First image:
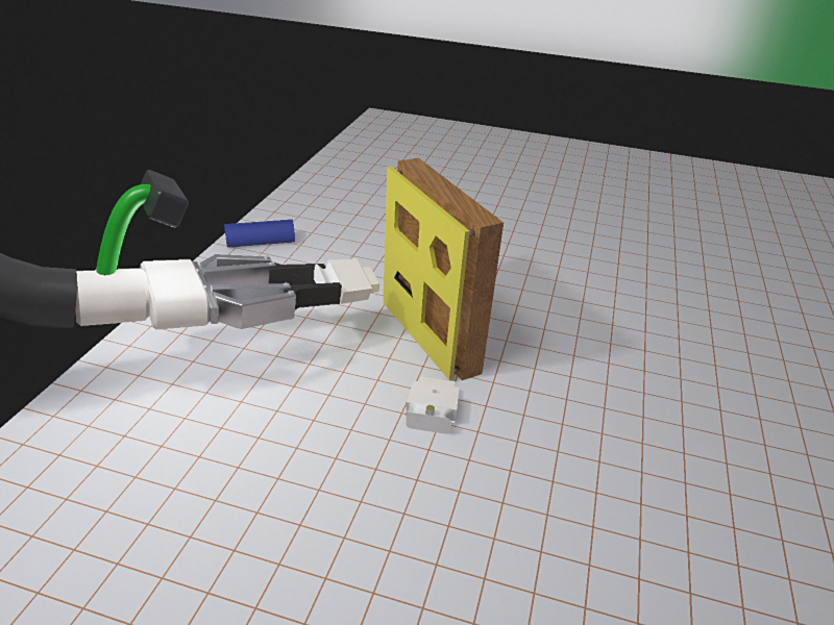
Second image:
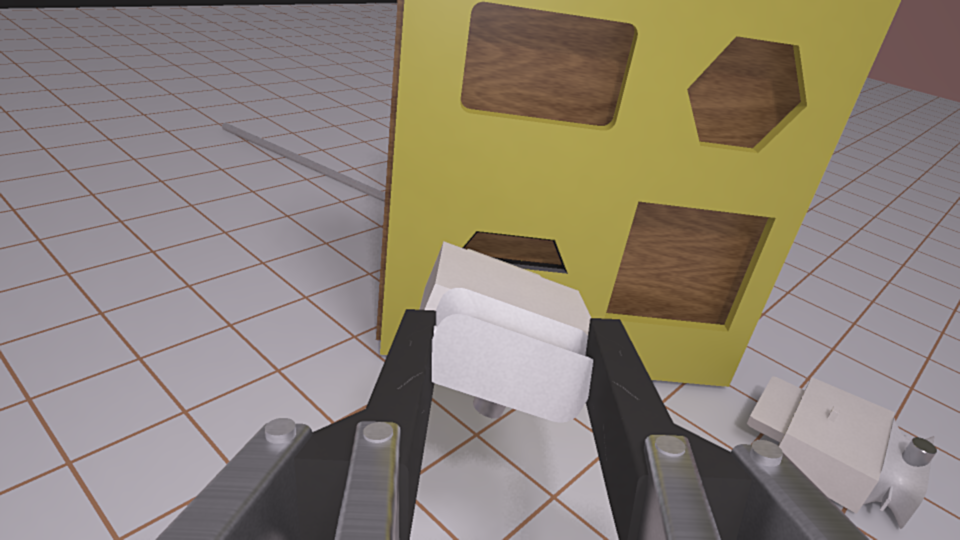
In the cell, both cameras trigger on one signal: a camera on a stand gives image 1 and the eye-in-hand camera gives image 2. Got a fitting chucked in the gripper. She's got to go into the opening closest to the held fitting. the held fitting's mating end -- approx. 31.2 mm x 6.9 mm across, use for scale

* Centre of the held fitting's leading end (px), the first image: [374, 277]
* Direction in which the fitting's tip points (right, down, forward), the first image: [0.87, -0.12, 0.47]
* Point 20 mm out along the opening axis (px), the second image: [516, 282]
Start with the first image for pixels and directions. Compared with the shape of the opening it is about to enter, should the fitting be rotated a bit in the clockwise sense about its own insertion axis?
No
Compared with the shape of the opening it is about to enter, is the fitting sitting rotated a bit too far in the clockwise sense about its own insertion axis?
Yes
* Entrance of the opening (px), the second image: [512, 251]
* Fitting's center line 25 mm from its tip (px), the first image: [349, 280]
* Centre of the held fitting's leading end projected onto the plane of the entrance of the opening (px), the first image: [400, 271]
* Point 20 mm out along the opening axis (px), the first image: [384, 286]
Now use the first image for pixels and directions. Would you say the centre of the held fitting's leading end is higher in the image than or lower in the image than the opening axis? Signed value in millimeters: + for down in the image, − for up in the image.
-10.9
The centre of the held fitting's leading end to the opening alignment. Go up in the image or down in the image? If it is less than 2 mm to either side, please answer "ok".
Down
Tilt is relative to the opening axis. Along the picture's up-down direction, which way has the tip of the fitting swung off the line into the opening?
Downward
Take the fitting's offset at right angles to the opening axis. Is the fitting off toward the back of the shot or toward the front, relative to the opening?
Toward the back
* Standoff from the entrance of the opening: 28.1 mm
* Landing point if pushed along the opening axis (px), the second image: [495, 227]
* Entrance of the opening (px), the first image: [403, 282]
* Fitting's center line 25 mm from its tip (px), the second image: [504, 310]
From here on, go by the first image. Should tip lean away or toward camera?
toward
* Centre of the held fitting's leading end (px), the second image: [499, 271]
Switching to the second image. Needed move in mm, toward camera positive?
-9.8 mm
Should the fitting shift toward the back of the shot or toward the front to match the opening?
Toward the back
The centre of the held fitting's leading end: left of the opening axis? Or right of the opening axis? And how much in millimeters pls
4.8 mm left
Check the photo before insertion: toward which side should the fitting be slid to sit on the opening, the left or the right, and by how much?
The right, 4.8 mm
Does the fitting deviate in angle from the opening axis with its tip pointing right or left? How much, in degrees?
1° left
